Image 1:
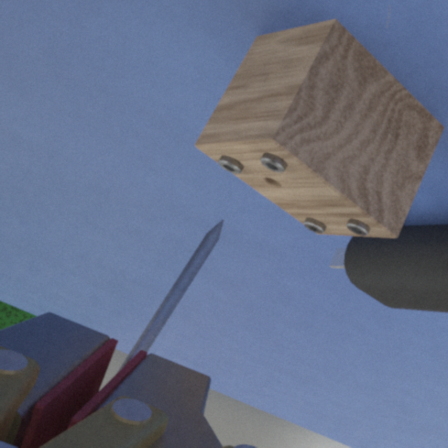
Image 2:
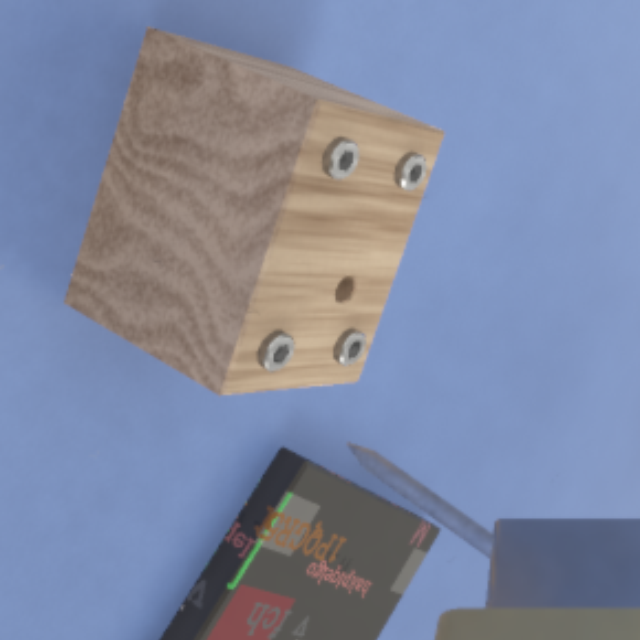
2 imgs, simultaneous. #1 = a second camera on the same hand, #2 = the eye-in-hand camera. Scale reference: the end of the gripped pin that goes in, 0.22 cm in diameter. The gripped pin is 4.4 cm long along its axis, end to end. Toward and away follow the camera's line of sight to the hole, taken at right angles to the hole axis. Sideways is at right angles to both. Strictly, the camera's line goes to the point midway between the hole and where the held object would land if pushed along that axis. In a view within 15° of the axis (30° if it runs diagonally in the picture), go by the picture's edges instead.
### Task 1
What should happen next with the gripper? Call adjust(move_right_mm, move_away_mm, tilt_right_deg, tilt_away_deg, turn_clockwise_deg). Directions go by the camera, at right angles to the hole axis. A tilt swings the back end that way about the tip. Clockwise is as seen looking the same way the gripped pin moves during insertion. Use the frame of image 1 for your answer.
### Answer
adjust(4.4, 15.7, 4, 2, 0)
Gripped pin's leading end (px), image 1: [223, 220]
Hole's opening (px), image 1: [272, 182]
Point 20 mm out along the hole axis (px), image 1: [223, 277]
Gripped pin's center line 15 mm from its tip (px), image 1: [171, 300]
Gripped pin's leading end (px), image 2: [347, 443]
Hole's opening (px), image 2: [346, 289]
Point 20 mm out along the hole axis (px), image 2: [480, 358]
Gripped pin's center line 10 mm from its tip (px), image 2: [417, 493]
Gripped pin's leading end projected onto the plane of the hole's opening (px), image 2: [248, 386]
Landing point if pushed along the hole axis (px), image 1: [263, 145]

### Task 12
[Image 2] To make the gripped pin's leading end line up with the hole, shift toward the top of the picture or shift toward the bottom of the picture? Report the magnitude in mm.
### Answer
14.8 mm up

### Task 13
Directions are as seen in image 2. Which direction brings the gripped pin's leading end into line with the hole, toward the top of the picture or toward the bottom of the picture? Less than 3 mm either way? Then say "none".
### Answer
Up
